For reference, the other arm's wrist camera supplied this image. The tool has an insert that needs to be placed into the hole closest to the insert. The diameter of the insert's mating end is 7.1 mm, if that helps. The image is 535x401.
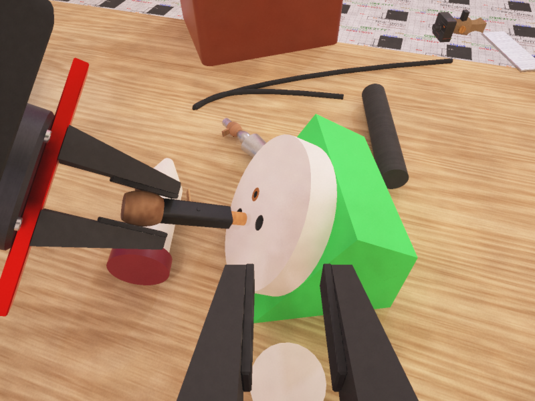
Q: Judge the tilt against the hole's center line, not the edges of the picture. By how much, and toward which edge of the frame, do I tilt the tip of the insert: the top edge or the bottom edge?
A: 9° toward the bottom edge
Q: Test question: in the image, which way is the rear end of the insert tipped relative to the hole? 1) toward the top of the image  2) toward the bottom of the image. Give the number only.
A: 2
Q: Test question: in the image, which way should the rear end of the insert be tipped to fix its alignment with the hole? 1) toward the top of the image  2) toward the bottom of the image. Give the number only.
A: 1
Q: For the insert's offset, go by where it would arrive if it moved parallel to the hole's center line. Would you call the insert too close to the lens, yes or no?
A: No
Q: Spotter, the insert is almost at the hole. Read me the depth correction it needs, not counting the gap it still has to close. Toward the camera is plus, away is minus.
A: +4.9 mm
